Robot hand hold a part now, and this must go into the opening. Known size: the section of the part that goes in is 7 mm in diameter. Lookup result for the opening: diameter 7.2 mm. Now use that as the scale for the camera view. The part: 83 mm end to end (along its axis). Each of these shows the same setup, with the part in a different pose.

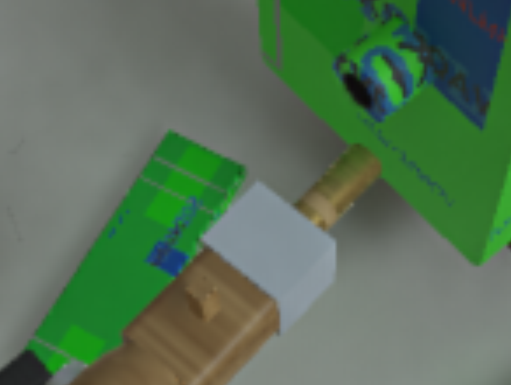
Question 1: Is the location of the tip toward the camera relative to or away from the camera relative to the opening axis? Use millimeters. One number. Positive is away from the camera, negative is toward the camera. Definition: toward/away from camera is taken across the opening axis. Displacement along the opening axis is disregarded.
-5
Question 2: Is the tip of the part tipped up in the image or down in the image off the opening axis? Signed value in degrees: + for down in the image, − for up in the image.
-7
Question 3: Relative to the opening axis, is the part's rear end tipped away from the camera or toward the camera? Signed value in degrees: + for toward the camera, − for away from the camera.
3
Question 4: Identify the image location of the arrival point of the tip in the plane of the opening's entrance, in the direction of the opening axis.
(402, 130)

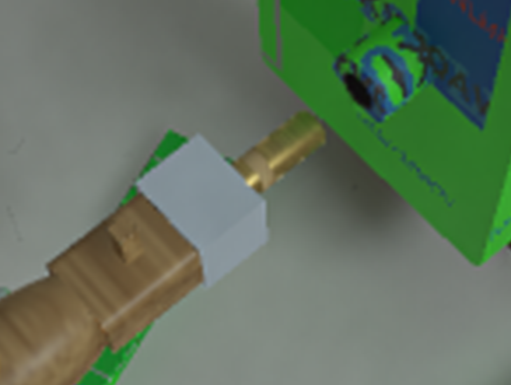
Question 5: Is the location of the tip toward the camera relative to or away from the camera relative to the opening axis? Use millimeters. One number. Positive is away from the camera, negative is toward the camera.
0
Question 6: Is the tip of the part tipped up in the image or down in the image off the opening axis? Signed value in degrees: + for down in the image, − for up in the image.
0
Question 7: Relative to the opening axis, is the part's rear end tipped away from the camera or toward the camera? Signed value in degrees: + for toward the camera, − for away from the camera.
0
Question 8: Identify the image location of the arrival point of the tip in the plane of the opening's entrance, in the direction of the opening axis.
(357, 91)

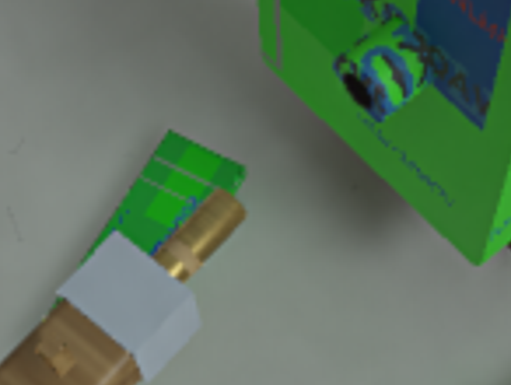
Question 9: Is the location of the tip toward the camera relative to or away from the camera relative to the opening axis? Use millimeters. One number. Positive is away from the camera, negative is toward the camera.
-3
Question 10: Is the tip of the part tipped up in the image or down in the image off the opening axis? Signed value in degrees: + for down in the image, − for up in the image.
-8
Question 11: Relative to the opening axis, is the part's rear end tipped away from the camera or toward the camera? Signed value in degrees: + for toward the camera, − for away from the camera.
2
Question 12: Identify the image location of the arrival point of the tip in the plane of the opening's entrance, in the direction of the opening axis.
(368, 95)

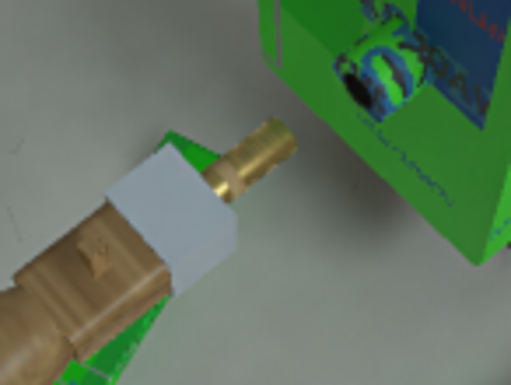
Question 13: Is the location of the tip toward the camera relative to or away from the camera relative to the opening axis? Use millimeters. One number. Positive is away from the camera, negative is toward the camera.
-2
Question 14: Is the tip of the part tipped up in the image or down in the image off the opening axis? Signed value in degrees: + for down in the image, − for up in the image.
0
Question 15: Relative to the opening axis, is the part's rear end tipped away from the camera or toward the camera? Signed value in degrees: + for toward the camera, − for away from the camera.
0
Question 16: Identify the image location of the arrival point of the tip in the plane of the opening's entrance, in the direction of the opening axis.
(354, 78)

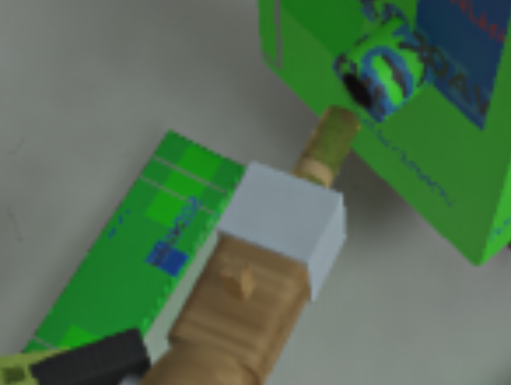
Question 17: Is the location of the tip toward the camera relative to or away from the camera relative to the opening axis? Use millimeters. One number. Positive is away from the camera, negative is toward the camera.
4
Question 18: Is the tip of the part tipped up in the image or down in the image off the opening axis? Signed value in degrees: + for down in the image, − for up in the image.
-21
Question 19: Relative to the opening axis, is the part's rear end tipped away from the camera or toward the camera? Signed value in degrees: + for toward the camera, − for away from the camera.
11
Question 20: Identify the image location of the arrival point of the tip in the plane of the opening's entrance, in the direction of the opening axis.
(358, 105)

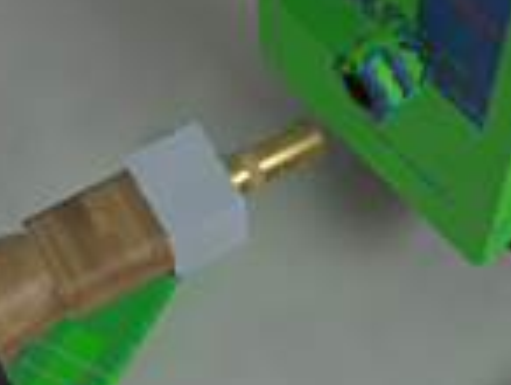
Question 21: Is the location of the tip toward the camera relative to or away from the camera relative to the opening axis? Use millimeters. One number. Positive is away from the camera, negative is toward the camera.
-2
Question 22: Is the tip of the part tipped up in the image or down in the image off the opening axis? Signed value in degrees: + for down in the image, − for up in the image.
11
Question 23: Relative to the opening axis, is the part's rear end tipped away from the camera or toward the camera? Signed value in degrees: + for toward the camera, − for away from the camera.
-5
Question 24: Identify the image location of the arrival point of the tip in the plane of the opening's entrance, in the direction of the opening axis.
(365, 95)

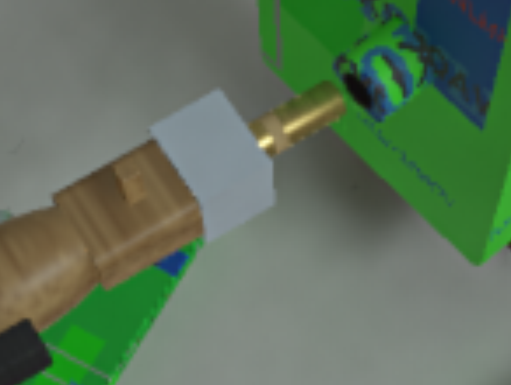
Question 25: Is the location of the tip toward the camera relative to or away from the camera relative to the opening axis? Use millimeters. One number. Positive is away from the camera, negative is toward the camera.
0
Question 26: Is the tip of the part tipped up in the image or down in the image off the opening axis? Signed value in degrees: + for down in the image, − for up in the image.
8
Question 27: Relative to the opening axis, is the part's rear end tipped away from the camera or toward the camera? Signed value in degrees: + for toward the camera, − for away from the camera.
-4
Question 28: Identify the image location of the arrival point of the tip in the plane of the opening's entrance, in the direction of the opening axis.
(351, 84)

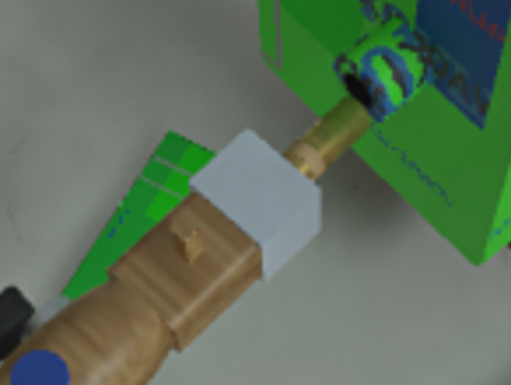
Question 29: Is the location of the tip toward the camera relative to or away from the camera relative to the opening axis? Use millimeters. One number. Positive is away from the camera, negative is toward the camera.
-1
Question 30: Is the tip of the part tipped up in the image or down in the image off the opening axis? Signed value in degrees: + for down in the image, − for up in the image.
-4
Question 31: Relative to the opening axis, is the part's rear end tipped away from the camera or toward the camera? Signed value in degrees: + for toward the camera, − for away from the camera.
2
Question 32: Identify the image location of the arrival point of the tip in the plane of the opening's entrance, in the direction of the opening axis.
(369, 102)
